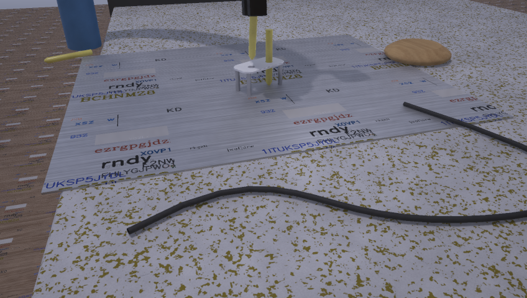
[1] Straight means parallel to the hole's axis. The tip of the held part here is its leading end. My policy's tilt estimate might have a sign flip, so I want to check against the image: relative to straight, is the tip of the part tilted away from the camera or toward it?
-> The tip is tilted away from the camera.
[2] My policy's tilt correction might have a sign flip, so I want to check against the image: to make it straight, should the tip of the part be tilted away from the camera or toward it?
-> The tip should be tilted toward the camera.
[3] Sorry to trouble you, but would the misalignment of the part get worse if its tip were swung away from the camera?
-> Yes
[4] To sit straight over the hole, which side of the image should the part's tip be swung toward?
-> Right
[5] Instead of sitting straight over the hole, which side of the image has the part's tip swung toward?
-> Left
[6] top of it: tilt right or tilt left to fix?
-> left
